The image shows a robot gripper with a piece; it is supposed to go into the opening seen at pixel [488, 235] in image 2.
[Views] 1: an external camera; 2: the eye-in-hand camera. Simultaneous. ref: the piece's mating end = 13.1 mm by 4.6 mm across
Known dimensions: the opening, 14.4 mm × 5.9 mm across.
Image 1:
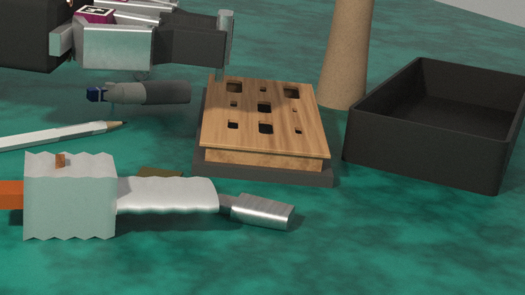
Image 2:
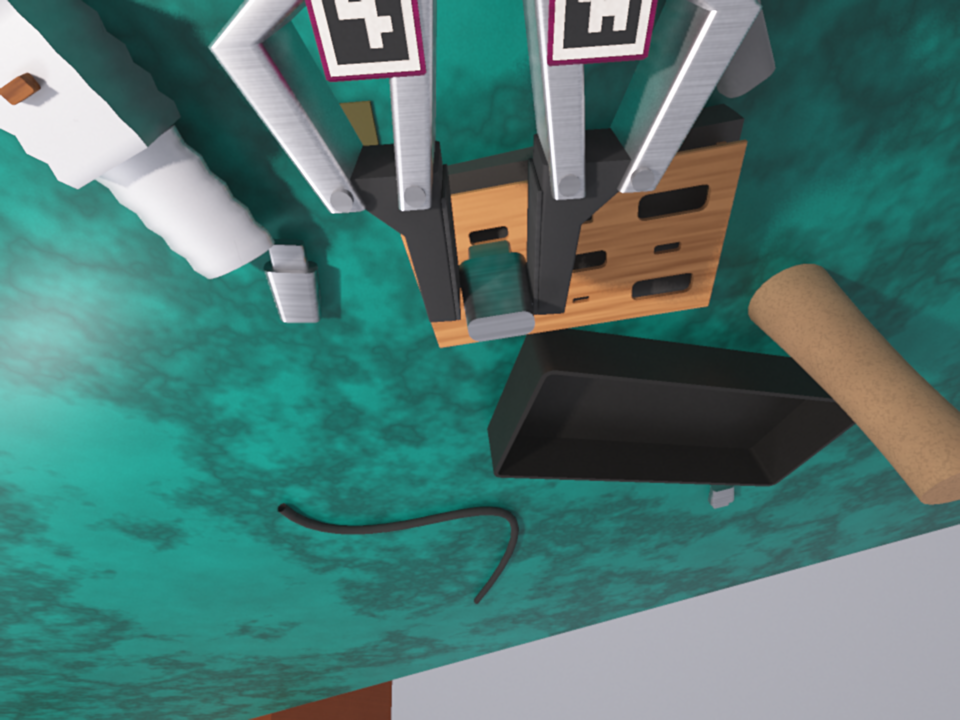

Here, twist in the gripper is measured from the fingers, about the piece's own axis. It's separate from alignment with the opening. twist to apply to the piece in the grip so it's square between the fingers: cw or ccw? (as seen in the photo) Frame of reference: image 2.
cw

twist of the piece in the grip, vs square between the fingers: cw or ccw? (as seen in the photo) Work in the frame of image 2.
ccw

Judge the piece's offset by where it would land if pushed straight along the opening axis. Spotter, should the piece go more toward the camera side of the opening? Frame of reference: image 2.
No

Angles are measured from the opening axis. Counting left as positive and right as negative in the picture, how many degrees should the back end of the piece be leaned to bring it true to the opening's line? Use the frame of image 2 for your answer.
2°

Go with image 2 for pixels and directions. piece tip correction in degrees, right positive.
2

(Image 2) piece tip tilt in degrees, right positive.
-2
